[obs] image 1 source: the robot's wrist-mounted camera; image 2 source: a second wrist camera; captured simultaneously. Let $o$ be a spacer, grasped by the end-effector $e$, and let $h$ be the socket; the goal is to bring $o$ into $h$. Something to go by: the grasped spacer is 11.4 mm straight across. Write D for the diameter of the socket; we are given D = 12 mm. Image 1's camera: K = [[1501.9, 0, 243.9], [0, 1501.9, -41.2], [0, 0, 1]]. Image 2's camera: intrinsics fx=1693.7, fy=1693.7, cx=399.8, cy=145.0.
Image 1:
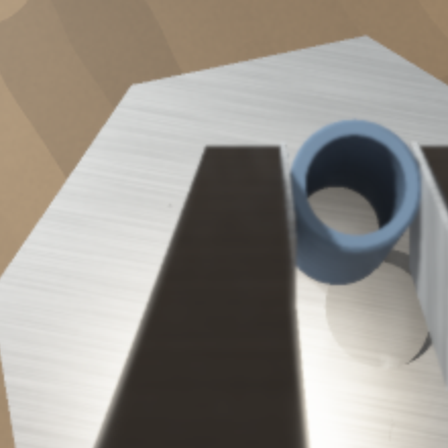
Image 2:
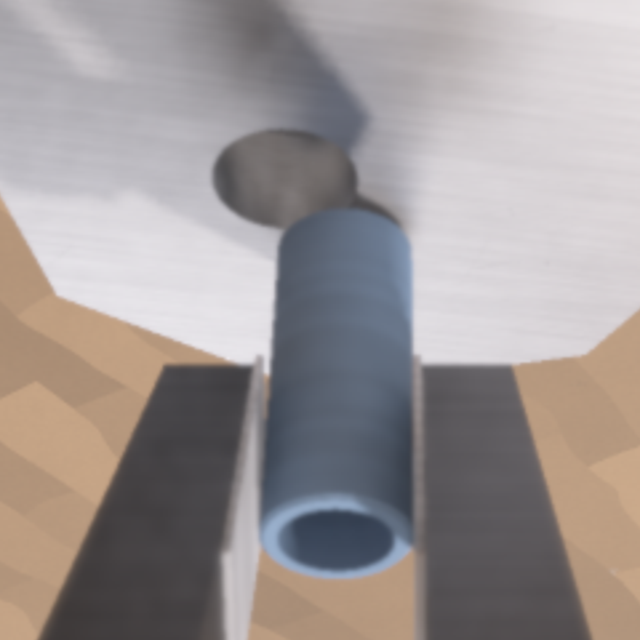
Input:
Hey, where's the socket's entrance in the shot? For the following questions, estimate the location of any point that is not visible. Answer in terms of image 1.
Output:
[383, 307]
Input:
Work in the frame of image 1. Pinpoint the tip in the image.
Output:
[336, 228]
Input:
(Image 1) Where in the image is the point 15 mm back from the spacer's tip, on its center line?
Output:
[346, 206]
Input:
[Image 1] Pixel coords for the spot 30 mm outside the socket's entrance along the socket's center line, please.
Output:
[415, 275]
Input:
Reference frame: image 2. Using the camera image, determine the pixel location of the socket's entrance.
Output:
[285, 180]
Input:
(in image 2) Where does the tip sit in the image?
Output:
[344, 254]
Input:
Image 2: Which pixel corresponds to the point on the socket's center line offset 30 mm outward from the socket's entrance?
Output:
[264, 496]
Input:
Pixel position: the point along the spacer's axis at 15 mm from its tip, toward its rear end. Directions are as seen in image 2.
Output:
[340, 399]
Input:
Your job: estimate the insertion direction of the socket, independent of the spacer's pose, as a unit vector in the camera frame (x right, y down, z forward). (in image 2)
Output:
[0.00, -0.71, 0.70]
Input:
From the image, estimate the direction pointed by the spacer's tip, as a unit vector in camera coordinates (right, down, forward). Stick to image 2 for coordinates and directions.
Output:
[0.00, -0.71, 0.70]
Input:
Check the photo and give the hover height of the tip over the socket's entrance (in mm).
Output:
1.2
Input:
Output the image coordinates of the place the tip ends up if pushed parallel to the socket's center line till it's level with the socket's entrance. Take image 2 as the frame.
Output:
[345, 243]
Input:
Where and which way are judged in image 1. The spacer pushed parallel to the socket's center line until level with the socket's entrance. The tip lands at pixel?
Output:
[336, 230]
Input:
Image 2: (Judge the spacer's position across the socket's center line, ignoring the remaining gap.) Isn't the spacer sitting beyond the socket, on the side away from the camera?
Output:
Yes
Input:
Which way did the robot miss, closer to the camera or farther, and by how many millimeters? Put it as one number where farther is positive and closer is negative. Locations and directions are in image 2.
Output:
+7.5 mm
